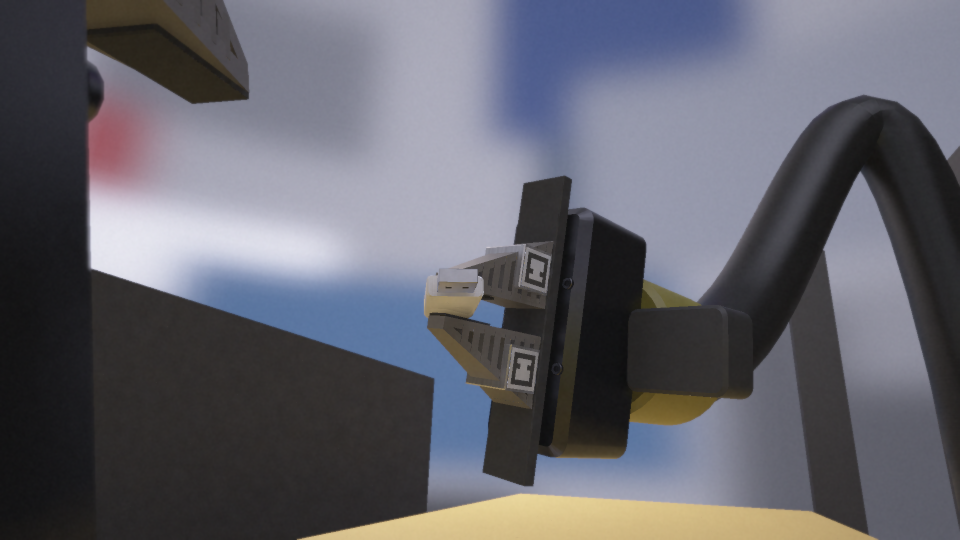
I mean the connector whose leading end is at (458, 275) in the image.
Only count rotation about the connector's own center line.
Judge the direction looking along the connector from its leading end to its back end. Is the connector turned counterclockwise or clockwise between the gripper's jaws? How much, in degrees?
counterclockwise, 9°
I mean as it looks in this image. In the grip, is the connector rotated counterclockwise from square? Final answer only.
yes
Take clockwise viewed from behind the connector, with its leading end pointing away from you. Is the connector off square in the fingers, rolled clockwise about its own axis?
yes
